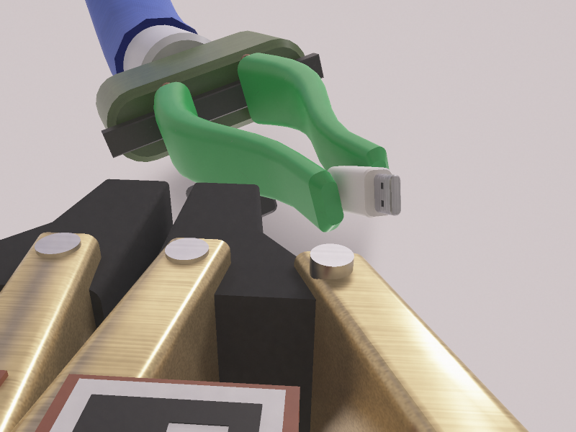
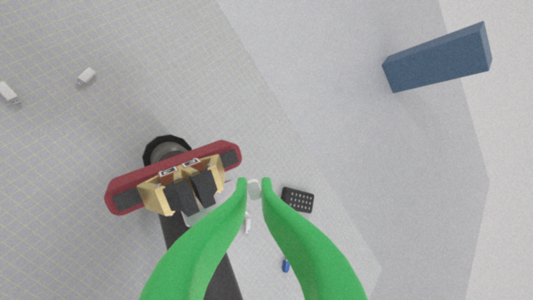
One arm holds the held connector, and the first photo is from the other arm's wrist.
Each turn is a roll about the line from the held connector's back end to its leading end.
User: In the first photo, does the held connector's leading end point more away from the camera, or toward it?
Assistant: Toward
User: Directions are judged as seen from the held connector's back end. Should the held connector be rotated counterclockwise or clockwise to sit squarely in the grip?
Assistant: Clockwise
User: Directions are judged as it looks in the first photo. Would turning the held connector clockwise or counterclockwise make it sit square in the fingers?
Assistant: Counterclockwise
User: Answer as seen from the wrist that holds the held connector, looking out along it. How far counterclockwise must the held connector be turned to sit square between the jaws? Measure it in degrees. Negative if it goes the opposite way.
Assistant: -18
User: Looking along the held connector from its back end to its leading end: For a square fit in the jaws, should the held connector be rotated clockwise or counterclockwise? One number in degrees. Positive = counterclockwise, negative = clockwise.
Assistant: -18
